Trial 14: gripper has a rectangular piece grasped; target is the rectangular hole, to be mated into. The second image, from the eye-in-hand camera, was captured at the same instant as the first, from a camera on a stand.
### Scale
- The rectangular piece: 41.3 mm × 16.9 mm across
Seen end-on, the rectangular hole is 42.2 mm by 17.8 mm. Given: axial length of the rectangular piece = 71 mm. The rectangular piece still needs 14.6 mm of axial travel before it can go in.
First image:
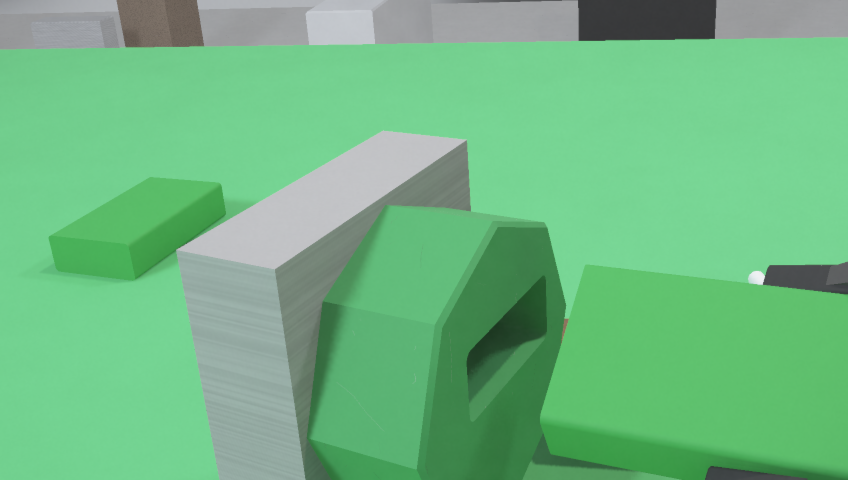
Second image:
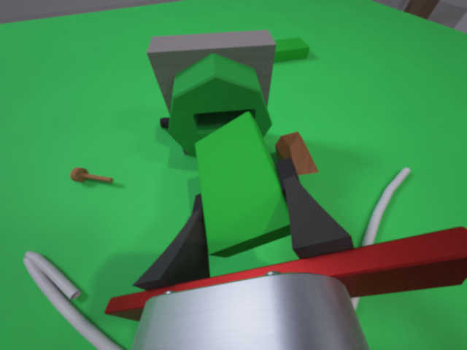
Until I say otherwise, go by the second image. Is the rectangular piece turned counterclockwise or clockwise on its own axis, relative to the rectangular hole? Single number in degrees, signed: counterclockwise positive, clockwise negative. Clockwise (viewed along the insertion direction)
28
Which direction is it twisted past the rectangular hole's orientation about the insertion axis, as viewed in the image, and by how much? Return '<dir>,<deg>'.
counterclockwise,28
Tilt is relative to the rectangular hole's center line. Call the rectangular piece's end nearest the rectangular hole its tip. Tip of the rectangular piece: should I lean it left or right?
Right.
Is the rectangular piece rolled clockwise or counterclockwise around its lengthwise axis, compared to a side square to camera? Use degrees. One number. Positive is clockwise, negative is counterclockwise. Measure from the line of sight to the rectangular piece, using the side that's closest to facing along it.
-20
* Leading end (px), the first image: (569,357)
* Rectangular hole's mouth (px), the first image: (510,344)
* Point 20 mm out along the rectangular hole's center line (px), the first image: (592,362)
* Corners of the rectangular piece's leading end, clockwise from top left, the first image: (586,261), (595,303), (551,457), (538,419)
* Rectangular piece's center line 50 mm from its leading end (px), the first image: (807,393)
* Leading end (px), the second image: (226,136)
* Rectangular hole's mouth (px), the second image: (225,122)
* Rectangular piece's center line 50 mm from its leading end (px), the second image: (244,202)
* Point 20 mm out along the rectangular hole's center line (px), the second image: (227,142)
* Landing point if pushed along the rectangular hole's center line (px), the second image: (225,121)
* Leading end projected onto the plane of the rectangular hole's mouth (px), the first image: (509,344)
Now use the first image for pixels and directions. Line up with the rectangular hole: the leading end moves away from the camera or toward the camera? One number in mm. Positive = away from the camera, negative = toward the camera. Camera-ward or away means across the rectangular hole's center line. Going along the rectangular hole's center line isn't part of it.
0
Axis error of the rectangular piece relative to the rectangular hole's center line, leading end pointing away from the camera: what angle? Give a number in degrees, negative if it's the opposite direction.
-5
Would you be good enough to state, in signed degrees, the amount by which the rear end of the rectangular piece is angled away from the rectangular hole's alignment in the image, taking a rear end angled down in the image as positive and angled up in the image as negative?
-3°
